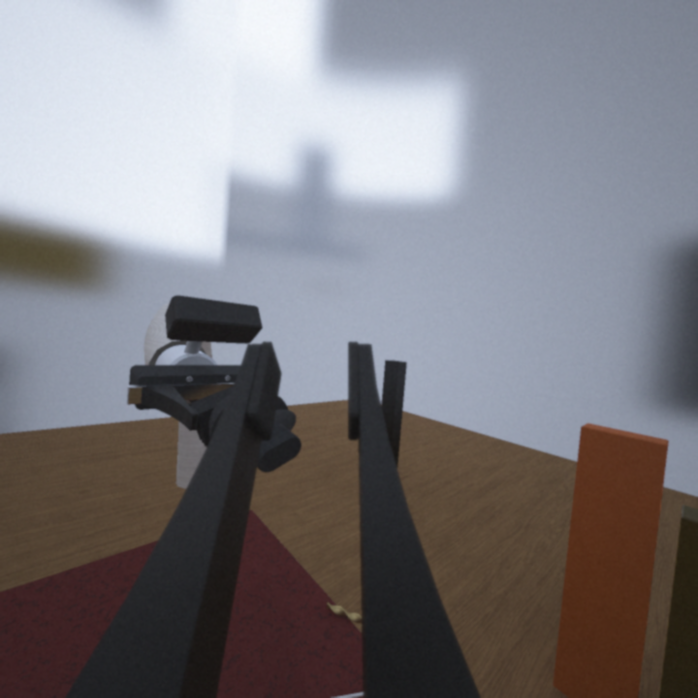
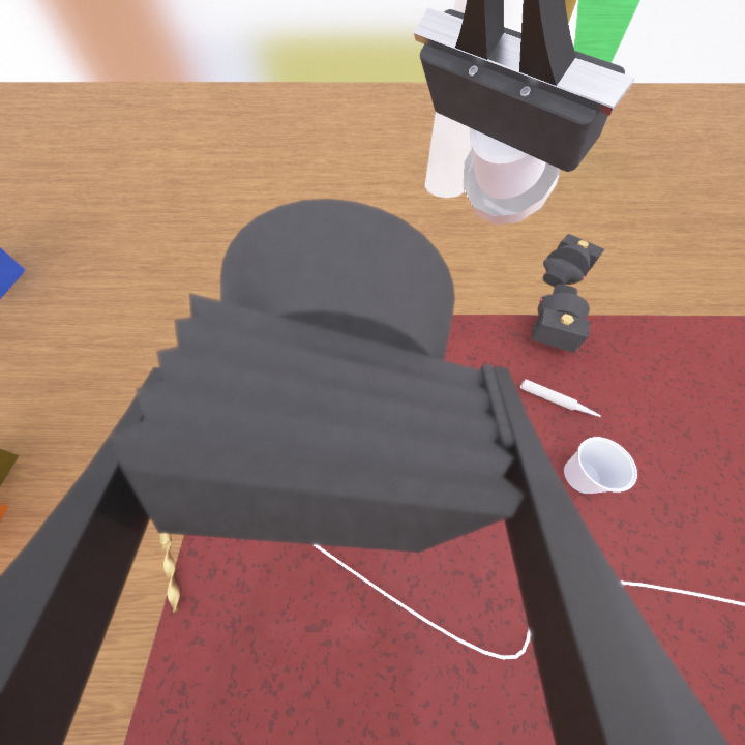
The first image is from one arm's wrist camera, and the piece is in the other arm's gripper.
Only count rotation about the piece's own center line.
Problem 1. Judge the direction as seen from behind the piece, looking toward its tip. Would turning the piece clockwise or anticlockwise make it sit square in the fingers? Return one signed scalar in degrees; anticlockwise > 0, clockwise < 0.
21
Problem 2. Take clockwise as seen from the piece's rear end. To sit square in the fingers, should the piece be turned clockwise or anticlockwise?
anticlockwise
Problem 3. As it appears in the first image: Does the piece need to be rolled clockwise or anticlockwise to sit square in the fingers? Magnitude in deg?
21° clockwise
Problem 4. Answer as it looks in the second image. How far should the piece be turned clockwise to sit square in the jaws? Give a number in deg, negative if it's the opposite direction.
-21
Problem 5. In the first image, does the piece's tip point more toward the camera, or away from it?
toward
